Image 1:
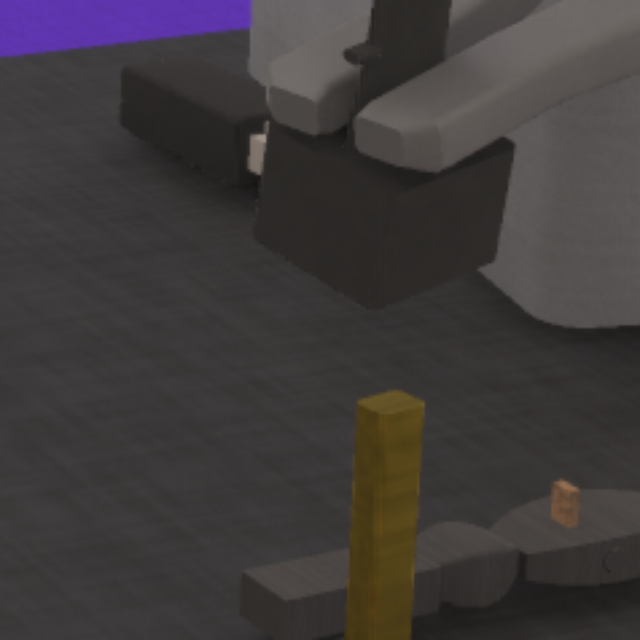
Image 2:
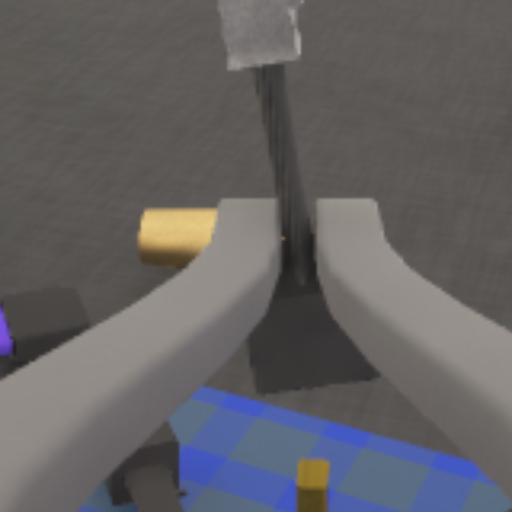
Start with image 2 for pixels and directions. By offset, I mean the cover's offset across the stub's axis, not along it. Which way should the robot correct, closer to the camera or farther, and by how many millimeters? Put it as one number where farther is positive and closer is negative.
-3 mm

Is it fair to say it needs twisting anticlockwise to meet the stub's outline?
No

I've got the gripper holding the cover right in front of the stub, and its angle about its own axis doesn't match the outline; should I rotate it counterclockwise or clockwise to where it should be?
Rotate it 4° clockwise.

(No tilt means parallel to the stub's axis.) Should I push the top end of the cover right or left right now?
Right

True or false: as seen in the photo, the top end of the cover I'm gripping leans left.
True

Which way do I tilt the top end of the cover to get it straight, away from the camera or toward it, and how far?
Toward the camera, 4 degrees

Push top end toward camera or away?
toward
